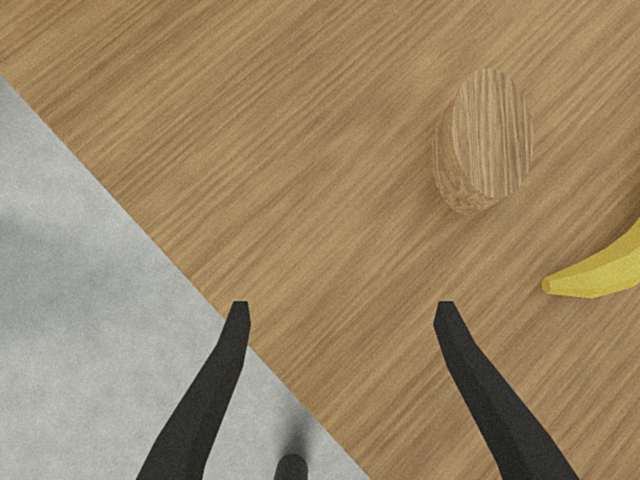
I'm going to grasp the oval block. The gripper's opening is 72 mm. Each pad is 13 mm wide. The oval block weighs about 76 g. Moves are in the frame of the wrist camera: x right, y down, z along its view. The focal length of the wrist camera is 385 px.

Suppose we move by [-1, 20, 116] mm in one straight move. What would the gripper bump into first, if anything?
The table

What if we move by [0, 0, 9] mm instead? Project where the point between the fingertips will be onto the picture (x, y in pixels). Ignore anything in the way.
[341, 309]

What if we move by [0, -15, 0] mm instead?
[342, 274]
